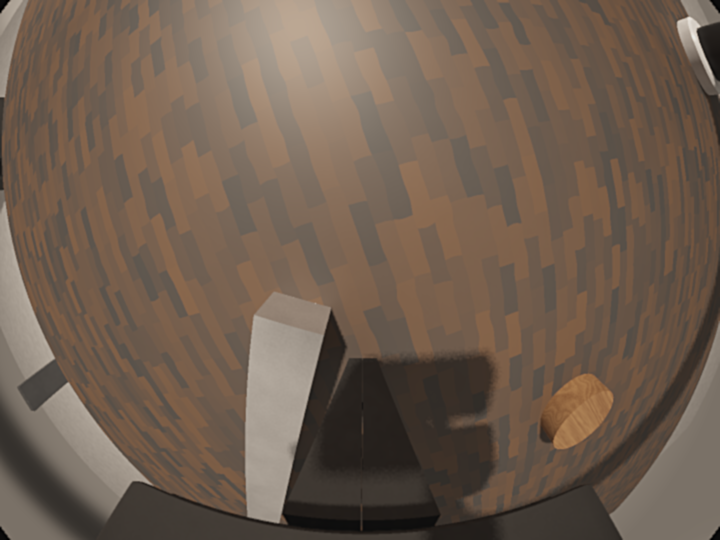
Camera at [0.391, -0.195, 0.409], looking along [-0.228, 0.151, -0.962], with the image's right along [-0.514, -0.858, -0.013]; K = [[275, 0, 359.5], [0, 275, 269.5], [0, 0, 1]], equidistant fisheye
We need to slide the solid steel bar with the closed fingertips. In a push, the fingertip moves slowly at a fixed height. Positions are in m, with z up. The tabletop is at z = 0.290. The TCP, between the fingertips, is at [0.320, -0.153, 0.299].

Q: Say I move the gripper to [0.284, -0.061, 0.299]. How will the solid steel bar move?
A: It slides, and turns counterclockwise by about 15° (seen from above).

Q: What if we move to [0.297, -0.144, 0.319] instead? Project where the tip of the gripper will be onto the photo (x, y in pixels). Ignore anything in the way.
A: [370, 432]

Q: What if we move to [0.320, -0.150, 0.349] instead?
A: [354, 455]

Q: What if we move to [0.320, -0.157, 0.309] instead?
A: [369, 380]

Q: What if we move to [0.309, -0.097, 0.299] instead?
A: [288, 418]
